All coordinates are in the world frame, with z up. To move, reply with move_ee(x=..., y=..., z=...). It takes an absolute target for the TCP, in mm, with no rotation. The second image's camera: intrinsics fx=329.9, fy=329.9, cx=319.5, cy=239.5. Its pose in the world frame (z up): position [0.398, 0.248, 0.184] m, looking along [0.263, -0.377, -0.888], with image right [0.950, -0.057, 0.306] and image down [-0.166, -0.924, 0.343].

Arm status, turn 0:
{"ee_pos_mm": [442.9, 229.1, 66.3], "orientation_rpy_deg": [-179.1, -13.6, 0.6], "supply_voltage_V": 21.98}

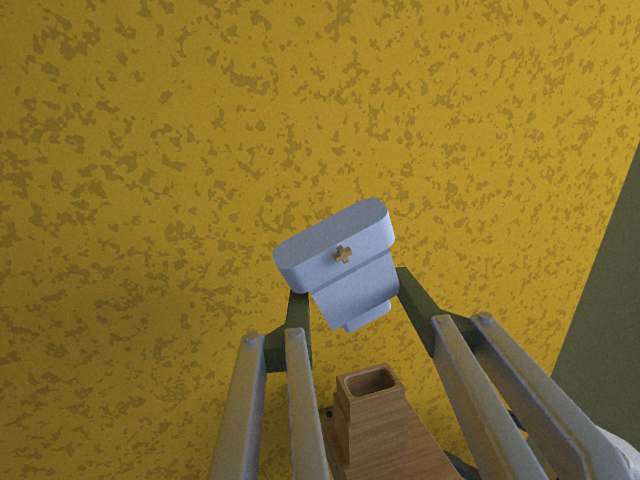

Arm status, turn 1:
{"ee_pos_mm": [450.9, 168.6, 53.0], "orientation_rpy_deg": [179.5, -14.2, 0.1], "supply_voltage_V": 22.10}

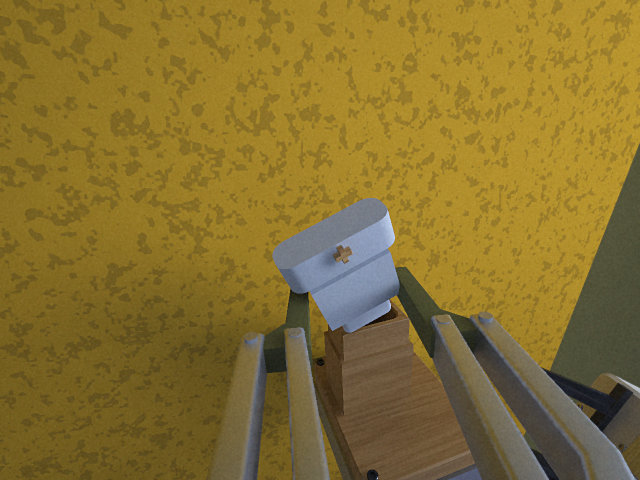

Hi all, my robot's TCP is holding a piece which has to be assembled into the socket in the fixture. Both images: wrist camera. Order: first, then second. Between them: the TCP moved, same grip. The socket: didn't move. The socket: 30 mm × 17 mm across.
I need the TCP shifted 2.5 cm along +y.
move_ee(x=450.9, y=193.6, z=53.0)
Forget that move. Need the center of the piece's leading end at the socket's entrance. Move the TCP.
move_ee(x=456.3, y=161.2, z=44.3)
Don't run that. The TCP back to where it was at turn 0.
move_ee(x=442.9, y=229.1, z=66.3)
